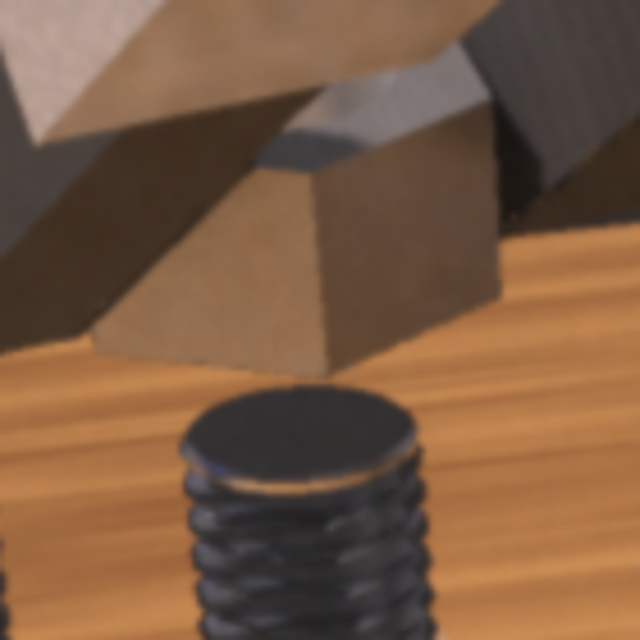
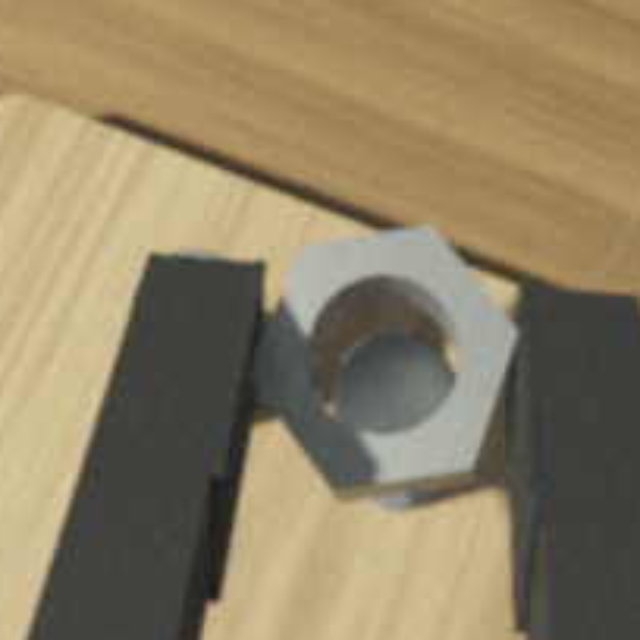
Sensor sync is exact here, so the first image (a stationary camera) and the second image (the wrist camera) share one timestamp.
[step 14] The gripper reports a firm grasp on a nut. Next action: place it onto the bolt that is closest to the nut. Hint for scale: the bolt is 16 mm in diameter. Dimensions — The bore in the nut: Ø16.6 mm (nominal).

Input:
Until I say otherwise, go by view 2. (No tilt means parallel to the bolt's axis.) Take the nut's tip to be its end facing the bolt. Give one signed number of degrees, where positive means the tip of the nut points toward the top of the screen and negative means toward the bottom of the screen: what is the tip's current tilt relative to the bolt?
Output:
4
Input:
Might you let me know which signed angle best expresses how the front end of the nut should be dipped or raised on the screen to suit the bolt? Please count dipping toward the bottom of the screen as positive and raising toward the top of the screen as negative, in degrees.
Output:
+4°
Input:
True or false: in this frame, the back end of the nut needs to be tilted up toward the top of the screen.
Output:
True
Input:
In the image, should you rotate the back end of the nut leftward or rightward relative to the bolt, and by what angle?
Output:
Rightward, 2°
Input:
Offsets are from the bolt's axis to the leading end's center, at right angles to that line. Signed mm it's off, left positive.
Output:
0.7 mm
